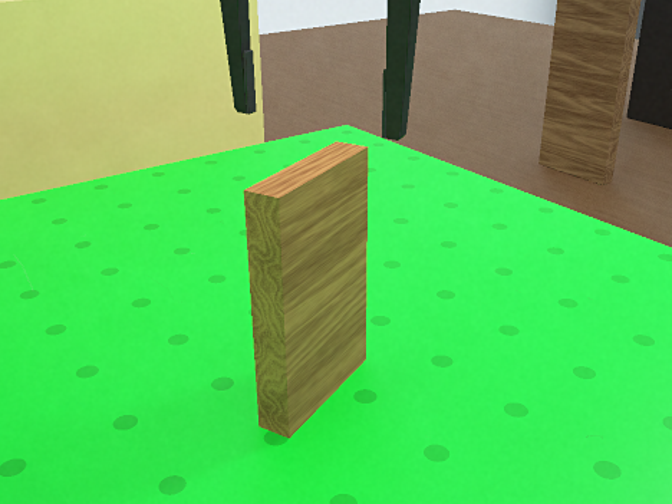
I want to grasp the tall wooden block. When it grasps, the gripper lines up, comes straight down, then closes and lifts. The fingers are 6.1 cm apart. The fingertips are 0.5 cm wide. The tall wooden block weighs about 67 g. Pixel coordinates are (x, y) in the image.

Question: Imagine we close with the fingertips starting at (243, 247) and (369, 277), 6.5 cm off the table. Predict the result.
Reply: It's held firmly, and lifts cleanly.
